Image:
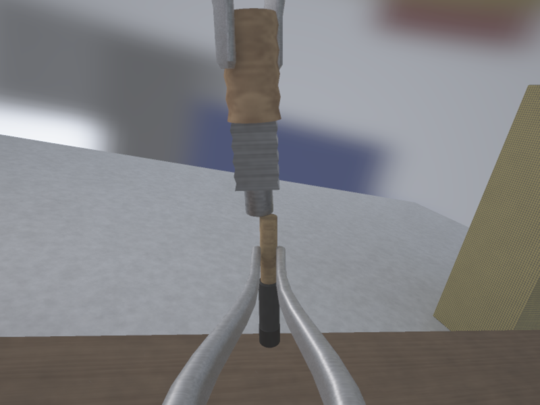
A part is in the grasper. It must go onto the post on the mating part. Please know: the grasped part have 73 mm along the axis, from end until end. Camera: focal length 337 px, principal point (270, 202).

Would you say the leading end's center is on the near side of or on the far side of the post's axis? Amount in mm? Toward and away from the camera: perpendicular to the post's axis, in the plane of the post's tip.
Far side, 4.7 mm
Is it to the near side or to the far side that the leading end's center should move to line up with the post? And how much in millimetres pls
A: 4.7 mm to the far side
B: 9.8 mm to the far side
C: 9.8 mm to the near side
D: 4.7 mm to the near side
D
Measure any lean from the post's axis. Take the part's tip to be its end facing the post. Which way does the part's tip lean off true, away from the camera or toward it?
Away
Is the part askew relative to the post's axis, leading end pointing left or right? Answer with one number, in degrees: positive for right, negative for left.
2
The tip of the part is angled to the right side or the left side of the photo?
It is angled to the right side.
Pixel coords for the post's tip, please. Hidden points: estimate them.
(268, 216)
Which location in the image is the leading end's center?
(259, 211)
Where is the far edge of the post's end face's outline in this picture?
(268, 213)
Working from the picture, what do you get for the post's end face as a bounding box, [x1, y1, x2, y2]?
[259, 213, 277, 219]
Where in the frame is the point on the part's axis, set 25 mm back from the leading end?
(256, 152)
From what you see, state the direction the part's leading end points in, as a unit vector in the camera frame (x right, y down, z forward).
[0.04, 0.93, 0.35]
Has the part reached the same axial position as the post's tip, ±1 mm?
Yes
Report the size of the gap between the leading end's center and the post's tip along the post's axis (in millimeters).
0.4 mm
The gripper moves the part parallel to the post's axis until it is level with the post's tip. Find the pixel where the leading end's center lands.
(259, 212)
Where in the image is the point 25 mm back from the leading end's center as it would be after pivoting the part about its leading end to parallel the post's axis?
(258, 151)
